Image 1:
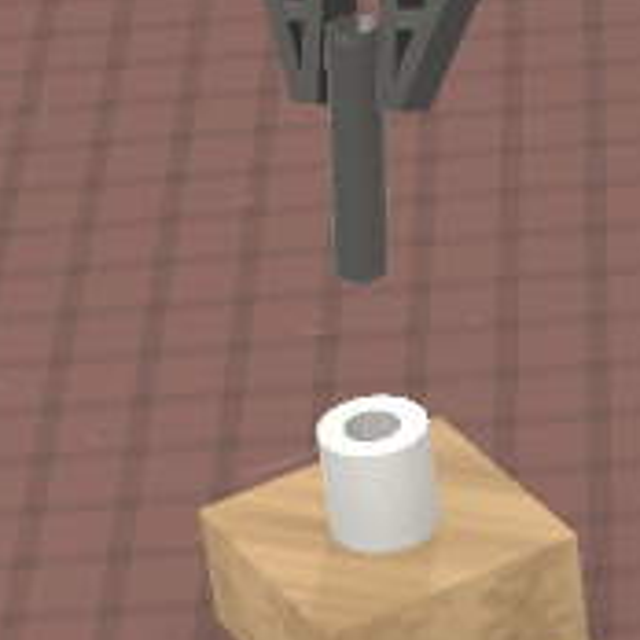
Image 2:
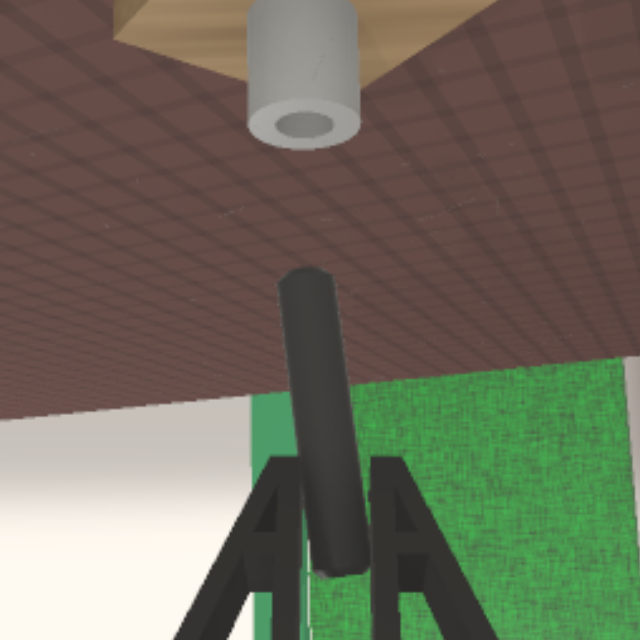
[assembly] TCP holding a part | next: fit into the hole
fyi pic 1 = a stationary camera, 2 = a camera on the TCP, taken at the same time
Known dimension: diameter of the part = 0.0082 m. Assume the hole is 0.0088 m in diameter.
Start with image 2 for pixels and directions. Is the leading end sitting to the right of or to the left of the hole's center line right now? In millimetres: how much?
Left, 1 mm

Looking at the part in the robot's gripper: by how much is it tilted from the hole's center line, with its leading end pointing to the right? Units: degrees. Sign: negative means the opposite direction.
-5.7

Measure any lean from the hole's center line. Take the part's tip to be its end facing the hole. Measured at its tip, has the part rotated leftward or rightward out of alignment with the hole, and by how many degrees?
Leftward, 5.7°

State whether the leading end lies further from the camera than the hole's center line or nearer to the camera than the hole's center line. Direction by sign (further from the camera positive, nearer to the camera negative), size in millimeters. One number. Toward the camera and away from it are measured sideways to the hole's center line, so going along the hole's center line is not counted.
-4

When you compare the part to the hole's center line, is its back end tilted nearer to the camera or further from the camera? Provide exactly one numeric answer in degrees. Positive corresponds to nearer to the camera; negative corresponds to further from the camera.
+0.3
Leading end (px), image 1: (361, 274)
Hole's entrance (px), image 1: (372, 425)
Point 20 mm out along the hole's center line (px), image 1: (356, 311)
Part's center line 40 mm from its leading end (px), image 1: (354, 36)
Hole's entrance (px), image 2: (304, 125)
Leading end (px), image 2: (304, 273)
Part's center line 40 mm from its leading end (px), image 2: (341, 560)
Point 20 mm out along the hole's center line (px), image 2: (308, 254)
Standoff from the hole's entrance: 24 mm
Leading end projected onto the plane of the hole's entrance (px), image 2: (300, 113)
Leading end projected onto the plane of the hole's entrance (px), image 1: (380, 411)
